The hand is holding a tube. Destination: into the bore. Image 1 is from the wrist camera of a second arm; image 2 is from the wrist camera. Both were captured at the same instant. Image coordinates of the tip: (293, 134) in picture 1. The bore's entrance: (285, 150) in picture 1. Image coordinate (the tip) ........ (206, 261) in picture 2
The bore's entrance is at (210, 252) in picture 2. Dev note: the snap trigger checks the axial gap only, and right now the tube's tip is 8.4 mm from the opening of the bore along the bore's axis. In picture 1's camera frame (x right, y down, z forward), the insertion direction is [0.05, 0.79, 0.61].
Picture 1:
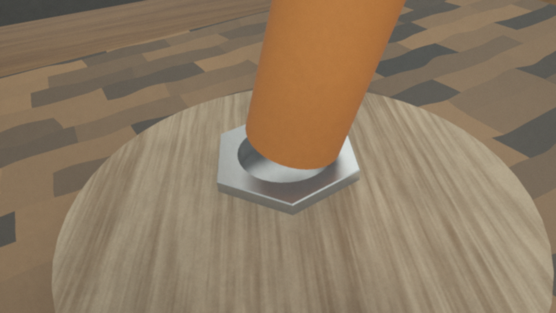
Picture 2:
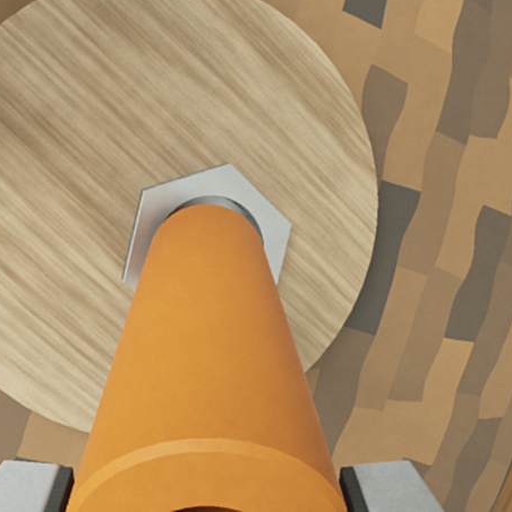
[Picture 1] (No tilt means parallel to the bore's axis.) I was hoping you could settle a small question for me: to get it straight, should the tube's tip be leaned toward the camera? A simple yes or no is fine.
Yes
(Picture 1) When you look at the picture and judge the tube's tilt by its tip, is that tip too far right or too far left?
The tip is too far left.
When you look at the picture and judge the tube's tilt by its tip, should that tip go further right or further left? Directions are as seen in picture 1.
The tip should go further right.
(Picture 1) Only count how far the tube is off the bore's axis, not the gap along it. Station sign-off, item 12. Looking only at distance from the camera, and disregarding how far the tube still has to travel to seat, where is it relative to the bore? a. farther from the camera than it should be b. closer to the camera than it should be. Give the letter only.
b
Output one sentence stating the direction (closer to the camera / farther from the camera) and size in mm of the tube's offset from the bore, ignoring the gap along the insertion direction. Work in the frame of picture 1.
The tube is 1.2 mm closer to the camera.
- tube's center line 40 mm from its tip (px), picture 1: (323, 41)
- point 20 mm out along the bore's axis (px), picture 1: (283, 107)
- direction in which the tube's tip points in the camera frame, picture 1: [-0.22, 0.72, 0.66]
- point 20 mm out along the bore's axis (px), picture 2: (226, 261)
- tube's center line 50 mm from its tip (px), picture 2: (206, 320)
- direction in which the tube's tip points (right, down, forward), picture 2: [0.00, -0.22, 0.98]
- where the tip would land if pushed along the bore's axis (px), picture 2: (200, 257)
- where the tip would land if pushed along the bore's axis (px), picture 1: (294, 151)
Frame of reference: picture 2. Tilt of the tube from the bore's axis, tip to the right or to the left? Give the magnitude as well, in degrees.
right, 14 degrees
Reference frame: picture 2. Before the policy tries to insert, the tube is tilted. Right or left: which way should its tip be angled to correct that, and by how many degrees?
Left, 14 degrees
